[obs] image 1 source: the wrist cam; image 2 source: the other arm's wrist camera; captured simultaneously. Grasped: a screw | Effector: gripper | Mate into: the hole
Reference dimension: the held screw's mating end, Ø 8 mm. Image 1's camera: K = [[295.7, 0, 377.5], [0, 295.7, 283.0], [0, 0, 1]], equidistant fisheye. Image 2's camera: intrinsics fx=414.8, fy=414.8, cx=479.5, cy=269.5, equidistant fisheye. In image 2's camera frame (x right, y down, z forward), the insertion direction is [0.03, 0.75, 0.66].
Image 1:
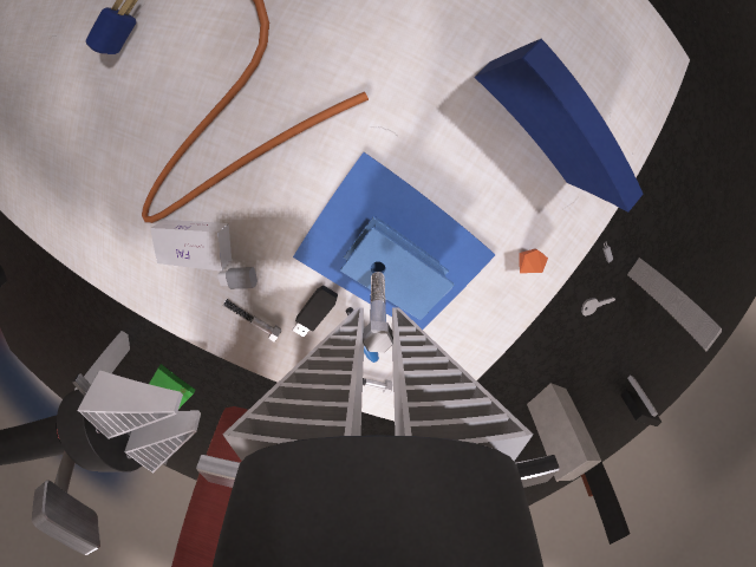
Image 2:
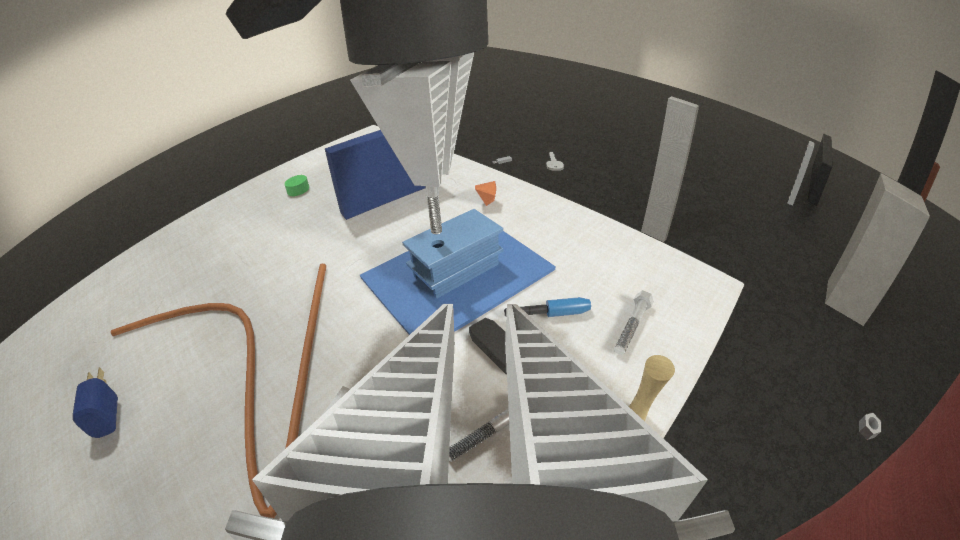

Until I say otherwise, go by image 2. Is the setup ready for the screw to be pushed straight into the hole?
Yes. It's lined up and straight, so guide it straight in.
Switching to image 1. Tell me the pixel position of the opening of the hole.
x=378, y=268
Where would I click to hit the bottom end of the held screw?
x=377, y=277
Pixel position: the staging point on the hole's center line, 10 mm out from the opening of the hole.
x=378, y=276
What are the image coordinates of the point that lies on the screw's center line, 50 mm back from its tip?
x=377, y=333
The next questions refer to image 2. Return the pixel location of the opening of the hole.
x=437, y=243
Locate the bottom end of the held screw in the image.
x=436, y=231
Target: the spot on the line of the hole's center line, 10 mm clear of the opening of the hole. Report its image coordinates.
x=436, y=232
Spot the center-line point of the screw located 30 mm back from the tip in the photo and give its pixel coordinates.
x=432, y=193
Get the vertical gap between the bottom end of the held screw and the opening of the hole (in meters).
0.011 m
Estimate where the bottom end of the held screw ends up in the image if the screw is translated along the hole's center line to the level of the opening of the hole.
x=438, y=243
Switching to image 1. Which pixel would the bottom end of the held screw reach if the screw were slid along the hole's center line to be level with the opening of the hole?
x=377, y=268
